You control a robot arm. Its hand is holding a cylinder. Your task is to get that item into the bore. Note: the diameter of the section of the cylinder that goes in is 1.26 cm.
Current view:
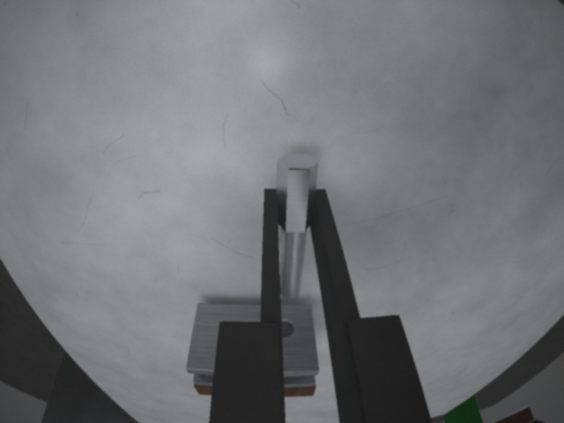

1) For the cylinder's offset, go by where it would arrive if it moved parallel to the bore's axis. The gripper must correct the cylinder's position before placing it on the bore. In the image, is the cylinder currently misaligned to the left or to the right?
To the right

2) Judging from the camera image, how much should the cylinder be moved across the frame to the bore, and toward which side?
2 mm toward the left

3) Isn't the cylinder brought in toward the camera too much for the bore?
No
